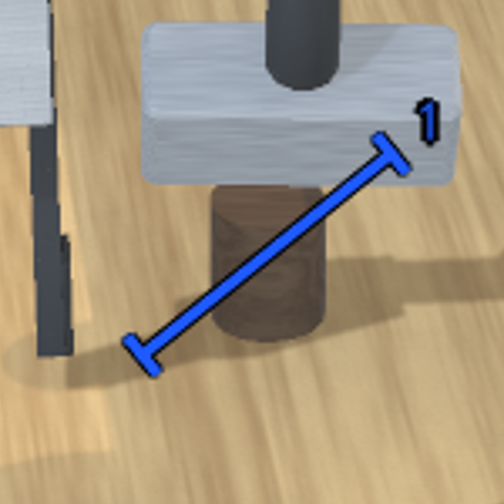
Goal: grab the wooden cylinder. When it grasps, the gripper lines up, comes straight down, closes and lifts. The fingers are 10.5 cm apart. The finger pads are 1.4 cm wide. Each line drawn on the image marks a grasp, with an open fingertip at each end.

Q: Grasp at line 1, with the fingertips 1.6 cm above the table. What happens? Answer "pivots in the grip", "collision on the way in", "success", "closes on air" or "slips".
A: success
